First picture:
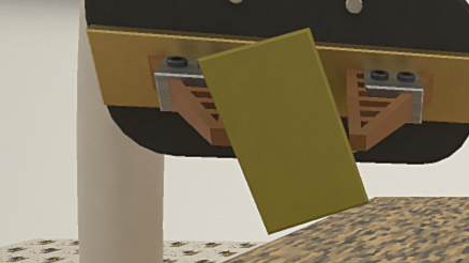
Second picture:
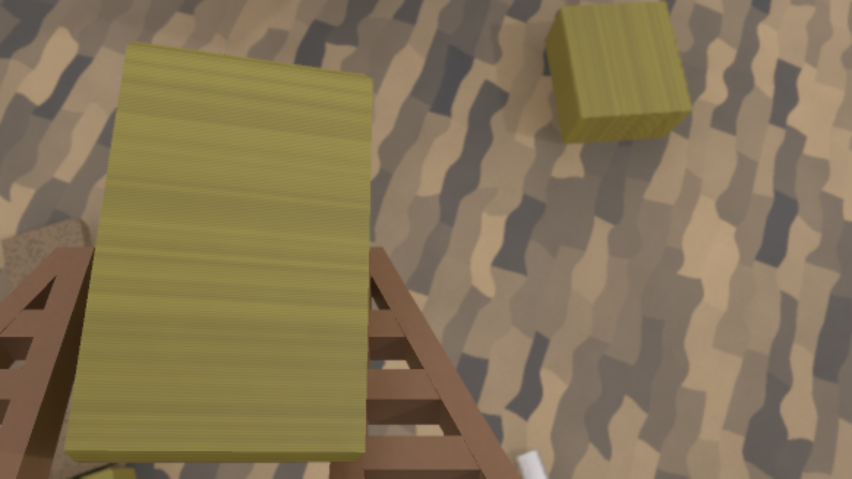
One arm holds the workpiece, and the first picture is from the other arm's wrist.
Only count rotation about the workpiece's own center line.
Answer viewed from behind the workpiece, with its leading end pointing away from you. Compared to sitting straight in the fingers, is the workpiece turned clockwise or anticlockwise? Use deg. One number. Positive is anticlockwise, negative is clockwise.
-19
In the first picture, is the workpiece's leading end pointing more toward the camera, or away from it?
toward
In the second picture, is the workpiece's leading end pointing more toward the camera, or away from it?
away
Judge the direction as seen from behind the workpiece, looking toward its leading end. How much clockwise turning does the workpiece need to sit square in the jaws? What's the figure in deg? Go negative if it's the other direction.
-19
